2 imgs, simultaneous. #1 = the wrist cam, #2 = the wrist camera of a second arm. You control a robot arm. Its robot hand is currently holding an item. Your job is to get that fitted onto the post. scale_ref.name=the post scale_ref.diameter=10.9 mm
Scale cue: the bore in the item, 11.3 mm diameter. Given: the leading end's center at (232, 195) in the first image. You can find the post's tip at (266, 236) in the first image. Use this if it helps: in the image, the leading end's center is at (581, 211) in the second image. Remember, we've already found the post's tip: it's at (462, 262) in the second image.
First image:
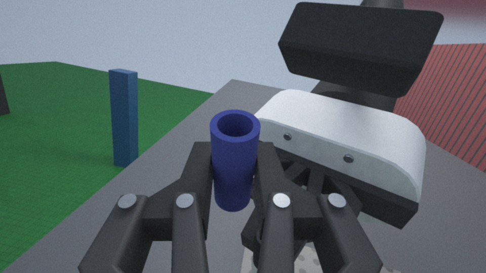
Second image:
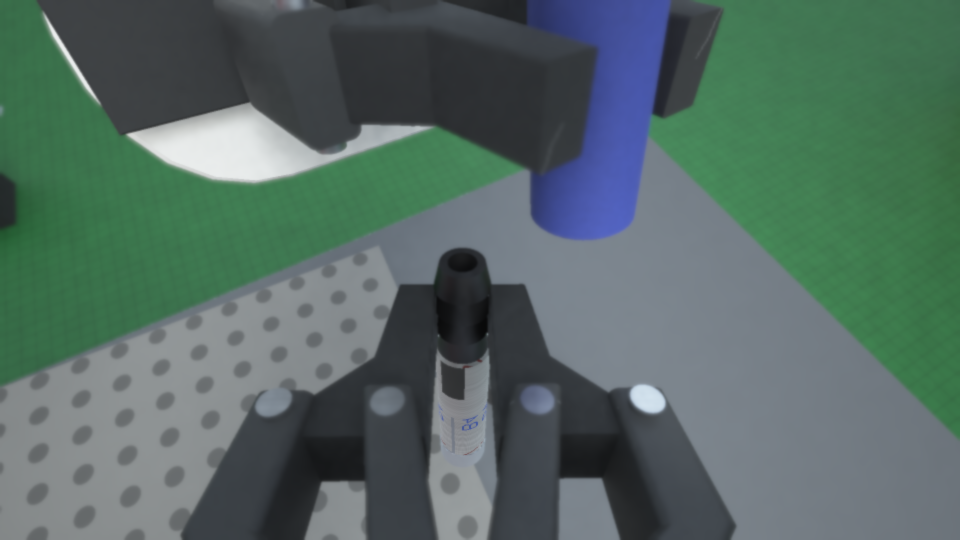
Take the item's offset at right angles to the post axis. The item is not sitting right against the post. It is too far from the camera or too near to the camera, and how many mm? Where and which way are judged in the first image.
Too far from the camera, by 12 mm.
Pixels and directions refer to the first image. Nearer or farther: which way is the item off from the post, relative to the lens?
Farther
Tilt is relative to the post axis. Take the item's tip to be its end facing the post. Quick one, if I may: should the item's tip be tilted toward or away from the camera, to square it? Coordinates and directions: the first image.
Toward
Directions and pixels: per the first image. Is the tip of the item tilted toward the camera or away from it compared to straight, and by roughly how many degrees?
Away from the camera, 5°
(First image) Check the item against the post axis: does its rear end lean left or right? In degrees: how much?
Right, 4 deg
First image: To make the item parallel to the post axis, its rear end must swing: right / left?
Left
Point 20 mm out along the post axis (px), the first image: (268, 208)
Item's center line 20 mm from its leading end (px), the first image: (233, 166)
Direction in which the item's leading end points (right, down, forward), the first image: [-0.04, 0.72, 0.69]
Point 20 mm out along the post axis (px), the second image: (462, 158)
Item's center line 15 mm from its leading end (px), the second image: (588, 116)
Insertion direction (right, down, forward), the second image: [-0.02, 0.74, 0.67]
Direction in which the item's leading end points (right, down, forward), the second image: [0.10, 0.76, 0.64]
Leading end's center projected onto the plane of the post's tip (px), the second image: (568, 269)
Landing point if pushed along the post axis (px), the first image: (233, 211)
